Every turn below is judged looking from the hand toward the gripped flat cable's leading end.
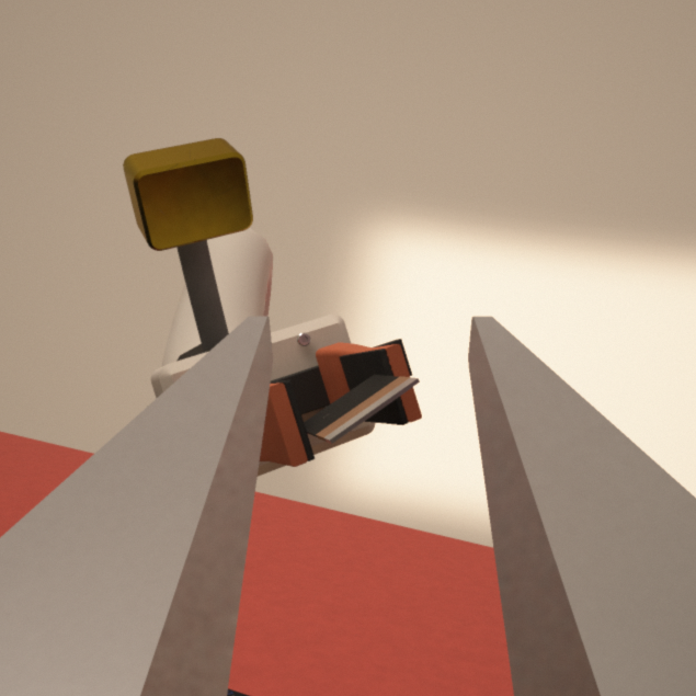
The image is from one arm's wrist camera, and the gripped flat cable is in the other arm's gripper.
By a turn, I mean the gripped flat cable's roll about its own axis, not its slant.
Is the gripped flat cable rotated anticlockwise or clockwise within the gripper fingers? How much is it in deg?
Clockwise, 15°

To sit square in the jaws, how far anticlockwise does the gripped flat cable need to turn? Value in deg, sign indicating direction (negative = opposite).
15
